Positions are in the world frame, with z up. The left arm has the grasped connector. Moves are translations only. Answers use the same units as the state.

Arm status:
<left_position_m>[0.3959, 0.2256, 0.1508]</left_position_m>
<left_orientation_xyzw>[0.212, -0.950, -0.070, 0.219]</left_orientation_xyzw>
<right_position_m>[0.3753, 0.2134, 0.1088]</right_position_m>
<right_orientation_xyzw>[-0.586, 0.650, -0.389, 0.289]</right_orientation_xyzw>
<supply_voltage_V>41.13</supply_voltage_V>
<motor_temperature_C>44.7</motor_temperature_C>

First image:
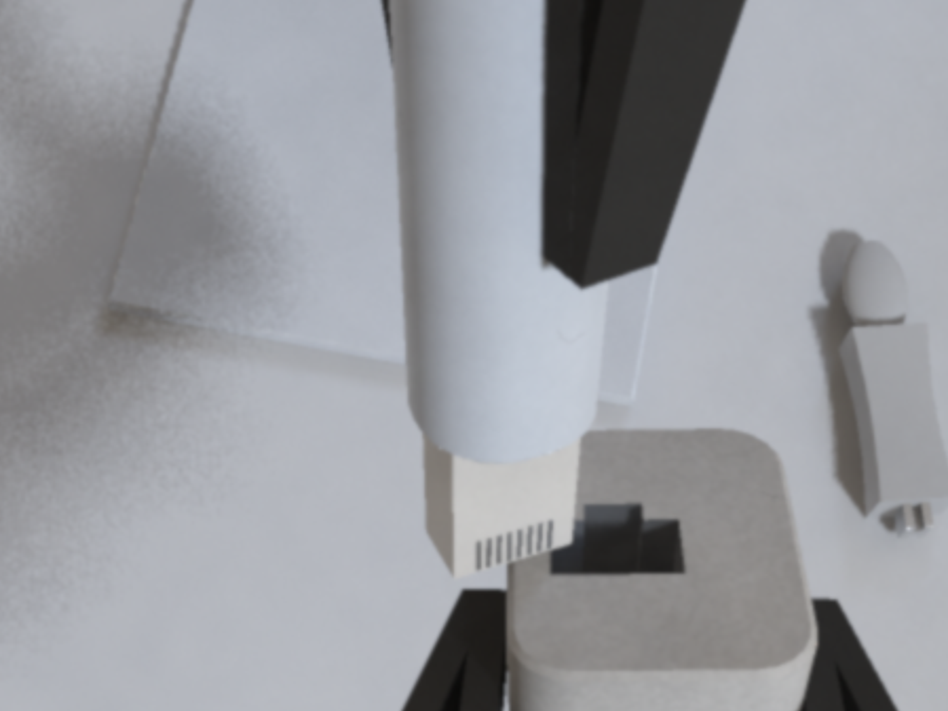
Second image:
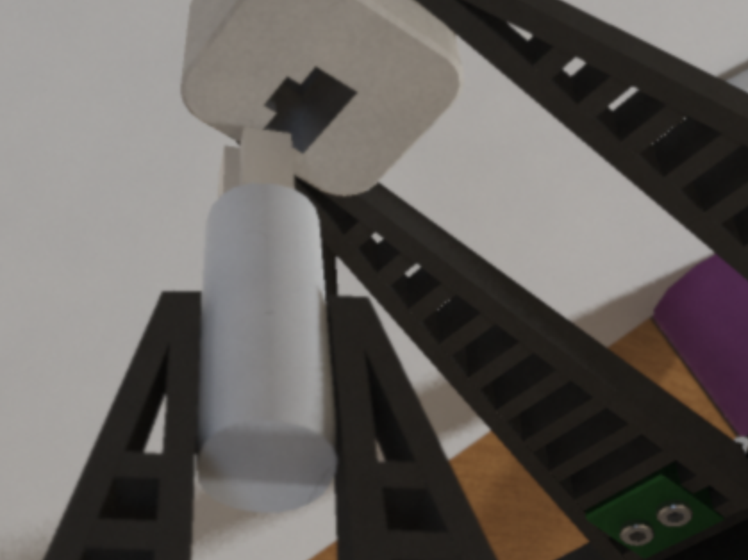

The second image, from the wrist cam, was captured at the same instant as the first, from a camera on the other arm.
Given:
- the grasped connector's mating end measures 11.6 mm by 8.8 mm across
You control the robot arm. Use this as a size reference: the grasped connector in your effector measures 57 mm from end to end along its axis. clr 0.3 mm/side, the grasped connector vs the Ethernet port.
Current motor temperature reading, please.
44.7 C
